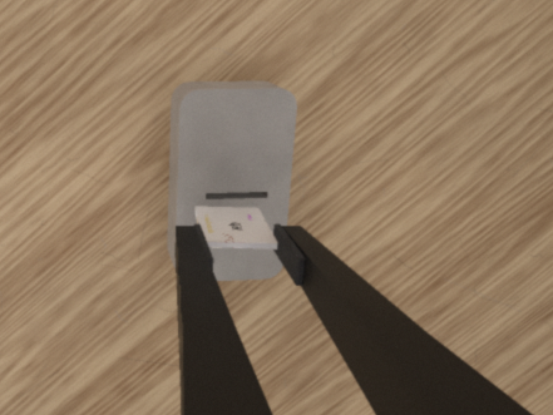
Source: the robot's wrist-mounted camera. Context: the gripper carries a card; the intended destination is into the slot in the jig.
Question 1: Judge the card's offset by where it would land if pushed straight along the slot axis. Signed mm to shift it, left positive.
-4.9 mm
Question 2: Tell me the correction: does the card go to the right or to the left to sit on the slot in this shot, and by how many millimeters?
To the right, 4.9 millimeters
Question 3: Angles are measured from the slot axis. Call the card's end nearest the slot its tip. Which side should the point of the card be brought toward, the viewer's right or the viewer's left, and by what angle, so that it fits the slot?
The viewer's left, 8°
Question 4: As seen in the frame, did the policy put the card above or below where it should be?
Below
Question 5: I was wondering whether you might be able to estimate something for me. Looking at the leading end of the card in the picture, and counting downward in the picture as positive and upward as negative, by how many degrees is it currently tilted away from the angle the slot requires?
+2°
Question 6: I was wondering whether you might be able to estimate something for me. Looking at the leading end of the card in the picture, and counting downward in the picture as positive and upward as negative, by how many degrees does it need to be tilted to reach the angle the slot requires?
-2°
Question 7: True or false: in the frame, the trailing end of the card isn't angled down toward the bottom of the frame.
True
